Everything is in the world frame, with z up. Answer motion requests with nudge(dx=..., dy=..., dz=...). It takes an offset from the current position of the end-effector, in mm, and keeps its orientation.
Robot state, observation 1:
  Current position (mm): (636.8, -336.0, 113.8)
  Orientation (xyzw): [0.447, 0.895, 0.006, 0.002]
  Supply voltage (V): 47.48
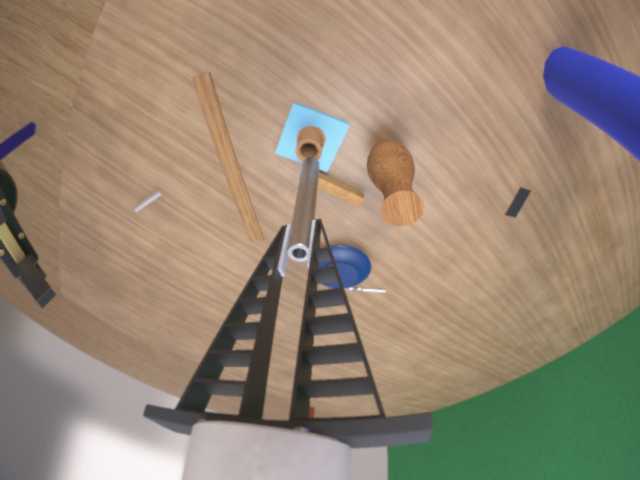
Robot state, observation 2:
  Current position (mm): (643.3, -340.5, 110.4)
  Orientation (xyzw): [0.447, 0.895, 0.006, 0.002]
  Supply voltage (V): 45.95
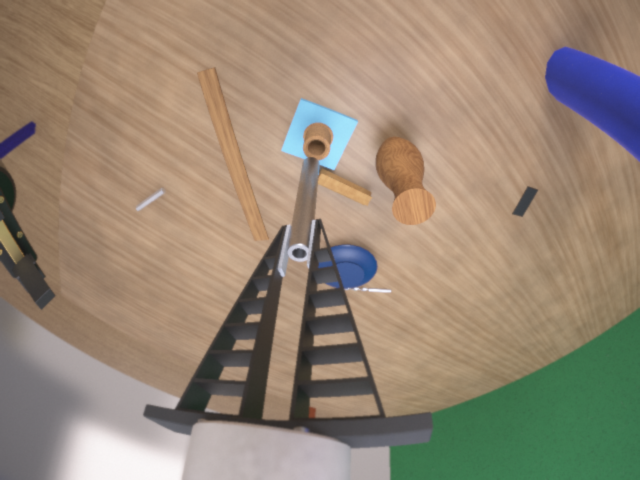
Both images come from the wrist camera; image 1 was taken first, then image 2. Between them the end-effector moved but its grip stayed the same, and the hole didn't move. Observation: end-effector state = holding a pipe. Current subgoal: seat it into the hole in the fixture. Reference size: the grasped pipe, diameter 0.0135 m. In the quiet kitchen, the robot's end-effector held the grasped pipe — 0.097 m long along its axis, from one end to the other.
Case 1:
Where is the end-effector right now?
(643.3, -340.5, 110.4)

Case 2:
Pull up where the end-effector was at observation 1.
(636.8, -336.0, 113.8)
